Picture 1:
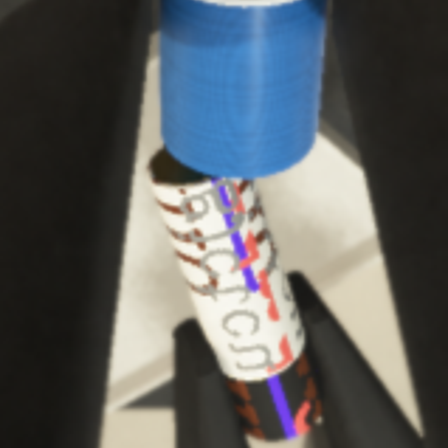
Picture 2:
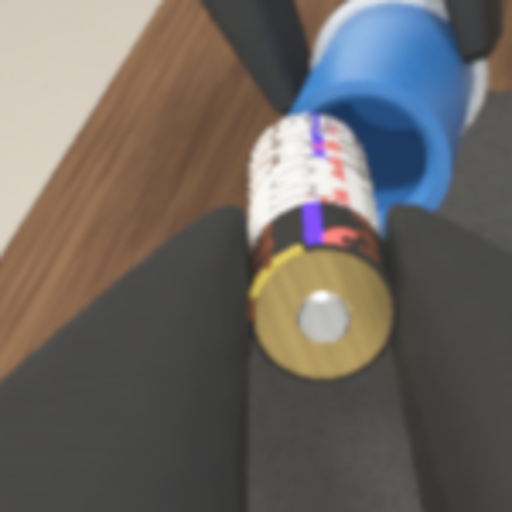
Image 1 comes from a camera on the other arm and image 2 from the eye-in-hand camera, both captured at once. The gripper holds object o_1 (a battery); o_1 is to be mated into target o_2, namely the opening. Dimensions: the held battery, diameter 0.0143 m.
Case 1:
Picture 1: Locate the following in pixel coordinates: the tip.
[194, 155]
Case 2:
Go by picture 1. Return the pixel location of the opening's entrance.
[238, 127]
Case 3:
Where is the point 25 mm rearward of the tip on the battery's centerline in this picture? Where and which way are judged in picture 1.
[240, 289]
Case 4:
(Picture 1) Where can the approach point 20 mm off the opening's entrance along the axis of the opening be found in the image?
[235, 232]
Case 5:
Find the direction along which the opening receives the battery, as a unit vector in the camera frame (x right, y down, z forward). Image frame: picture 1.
[0.00, -0.84, -0.54]
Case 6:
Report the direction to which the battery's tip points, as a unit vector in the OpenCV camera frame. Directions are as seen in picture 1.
[-0.28, -0.85, -0.44]
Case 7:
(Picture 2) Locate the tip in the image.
[307, 169]
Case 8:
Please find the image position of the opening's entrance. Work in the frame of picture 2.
[364, 161]
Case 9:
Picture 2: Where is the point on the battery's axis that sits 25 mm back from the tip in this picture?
[314, 231]
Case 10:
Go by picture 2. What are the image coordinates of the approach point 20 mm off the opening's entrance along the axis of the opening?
[334, 236]
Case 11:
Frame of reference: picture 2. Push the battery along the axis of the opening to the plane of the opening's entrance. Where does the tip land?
[313, 158]
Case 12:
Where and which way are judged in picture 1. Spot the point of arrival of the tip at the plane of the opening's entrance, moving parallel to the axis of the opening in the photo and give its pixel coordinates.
[194, 136]
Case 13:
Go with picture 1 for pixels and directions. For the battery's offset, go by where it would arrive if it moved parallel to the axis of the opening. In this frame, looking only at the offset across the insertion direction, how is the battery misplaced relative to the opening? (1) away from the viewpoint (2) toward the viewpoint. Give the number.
2
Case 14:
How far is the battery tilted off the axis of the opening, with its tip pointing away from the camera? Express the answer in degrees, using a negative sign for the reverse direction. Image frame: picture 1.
+5
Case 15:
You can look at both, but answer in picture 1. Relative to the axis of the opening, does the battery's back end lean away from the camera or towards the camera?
Towards
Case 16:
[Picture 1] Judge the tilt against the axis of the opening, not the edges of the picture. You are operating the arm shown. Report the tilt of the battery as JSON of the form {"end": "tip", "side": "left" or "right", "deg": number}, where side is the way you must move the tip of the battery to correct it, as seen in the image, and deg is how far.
{"end": "tip", "side": "right", "deg": 16}
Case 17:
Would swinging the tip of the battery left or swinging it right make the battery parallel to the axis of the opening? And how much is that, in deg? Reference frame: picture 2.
9° right
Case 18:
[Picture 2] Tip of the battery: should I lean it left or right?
Right.
